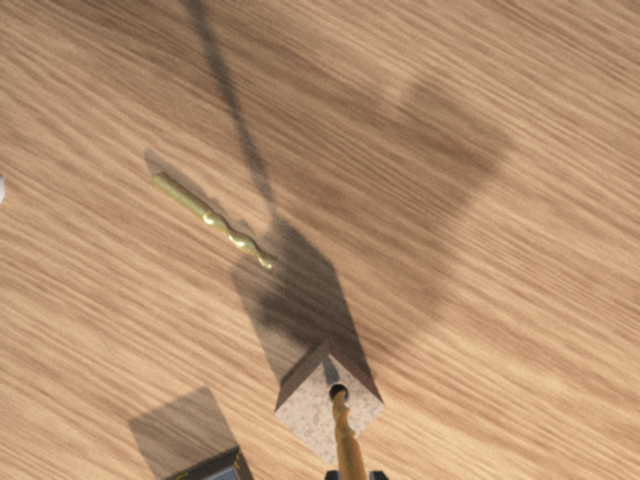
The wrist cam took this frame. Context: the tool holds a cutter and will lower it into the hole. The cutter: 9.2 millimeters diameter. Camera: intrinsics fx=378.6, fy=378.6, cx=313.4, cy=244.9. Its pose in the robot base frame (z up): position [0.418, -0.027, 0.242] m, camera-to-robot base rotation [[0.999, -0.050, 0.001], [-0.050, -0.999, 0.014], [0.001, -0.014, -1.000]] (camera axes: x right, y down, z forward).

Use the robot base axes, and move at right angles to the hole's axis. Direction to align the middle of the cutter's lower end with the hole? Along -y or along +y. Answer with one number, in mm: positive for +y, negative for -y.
1

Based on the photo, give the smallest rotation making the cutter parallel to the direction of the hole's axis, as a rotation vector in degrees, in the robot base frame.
[0, 0, 0]

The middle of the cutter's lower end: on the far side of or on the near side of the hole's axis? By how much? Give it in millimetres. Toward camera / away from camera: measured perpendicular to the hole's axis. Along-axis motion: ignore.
1 mm to the far side

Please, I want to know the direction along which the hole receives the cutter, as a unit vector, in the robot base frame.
[0.00, 0.00, -1.00]

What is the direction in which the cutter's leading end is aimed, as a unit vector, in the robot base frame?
[0.00, 0.00, -1.00]

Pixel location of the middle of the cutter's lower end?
(339, 397)

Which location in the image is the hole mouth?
(338, 393)

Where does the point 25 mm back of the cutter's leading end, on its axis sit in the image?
(342, 418)

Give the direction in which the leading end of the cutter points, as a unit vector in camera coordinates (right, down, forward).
[0.00, 0.01, 1.00]

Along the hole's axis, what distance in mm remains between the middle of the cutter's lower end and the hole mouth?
3 mm

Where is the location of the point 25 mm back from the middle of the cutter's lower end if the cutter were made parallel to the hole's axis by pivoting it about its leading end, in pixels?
(342, 418)

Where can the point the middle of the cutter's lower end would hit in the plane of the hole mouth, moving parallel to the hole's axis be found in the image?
(338, 394)
